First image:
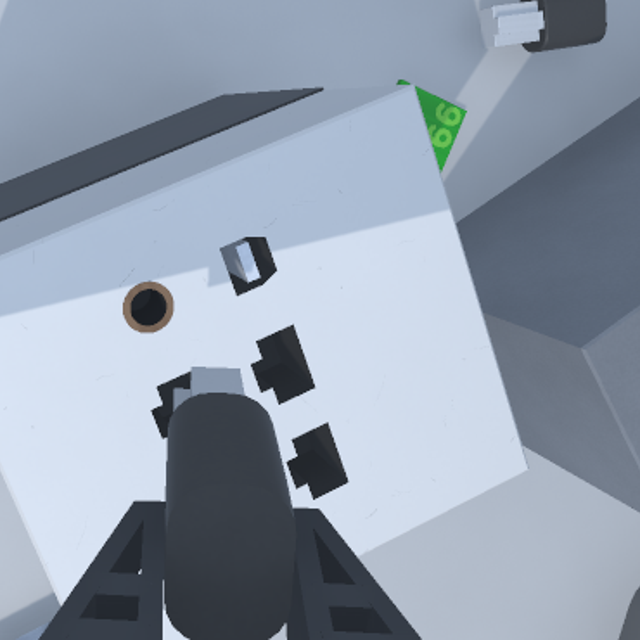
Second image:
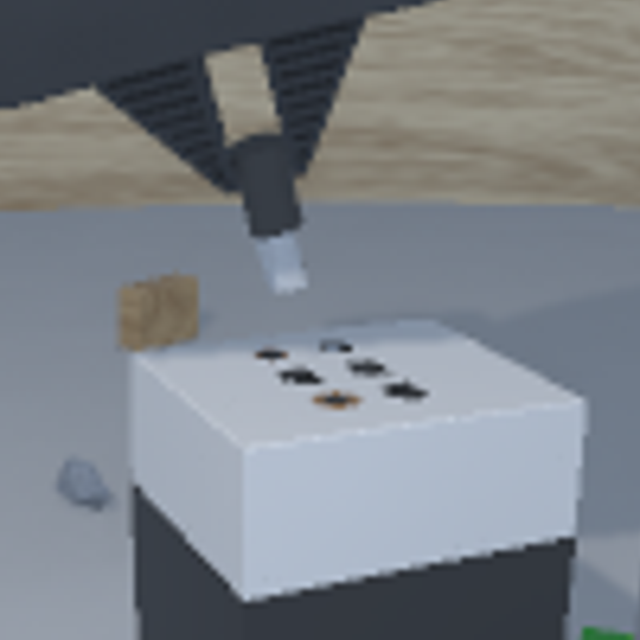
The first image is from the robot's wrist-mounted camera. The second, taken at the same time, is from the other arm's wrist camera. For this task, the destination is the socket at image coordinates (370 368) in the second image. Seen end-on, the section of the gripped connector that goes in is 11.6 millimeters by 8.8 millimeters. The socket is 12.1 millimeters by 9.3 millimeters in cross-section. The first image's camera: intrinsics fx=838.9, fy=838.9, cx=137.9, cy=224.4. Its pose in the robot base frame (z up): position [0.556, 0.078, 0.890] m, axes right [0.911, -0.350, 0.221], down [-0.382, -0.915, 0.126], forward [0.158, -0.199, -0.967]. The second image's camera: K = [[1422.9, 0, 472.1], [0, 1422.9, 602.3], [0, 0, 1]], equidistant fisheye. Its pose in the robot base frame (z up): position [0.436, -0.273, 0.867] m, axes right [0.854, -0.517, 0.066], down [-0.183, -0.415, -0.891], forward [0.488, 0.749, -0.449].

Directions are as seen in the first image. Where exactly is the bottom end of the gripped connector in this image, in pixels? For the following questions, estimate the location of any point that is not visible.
(213, 406)

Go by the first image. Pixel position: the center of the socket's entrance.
(286, 364)

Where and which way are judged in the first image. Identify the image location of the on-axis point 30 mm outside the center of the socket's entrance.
(374, 429)

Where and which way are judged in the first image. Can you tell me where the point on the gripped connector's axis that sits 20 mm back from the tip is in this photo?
(221, 482)

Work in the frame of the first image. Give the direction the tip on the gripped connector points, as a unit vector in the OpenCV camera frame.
[0.04, -0.23, 0.97]

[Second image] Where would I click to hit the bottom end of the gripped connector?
(291, 282)

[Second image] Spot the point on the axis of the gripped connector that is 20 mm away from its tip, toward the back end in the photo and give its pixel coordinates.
(272, 205)

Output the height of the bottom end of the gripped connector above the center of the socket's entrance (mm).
21.1

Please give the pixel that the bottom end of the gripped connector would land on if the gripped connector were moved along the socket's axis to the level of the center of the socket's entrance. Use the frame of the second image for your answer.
(289, 366)

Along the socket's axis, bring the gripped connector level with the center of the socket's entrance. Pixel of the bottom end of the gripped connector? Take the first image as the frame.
(173, 362)

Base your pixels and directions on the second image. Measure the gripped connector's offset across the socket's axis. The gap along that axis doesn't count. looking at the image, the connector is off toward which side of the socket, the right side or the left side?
the left side

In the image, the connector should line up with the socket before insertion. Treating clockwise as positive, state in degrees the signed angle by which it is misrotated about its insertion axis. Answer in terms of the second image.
+22°

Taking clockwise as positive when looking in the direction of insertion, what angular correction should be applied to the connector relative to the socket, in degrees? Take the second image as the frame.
-22°

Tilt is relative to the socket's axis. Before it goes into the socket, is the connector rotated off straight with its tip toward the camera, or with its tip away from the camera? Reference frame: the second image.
It's rotated with its tip away from the camera.

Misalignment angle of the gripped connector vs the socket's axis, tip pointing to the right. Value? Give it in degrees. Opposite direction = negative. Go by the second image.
15

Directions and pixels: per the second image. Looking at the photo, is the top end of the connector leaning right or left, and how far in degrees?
Left, 15°

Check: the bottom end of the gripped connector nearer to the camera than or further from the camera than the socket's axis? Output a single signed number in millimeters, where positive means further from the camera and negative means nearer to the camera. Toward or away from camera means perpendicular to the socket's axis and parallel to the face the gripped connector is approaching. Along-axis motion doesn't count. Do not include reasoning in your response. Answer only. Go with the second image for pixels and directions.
-0.2

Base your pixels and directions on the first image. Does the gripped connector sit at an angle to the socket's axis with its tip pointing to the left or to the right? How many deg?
15° right

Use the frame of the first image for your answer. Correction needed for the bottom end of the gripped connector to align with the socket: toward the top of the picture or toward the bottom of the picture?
down

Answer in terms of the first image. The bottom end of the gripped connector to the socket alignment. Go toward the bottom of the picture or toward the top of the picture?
down
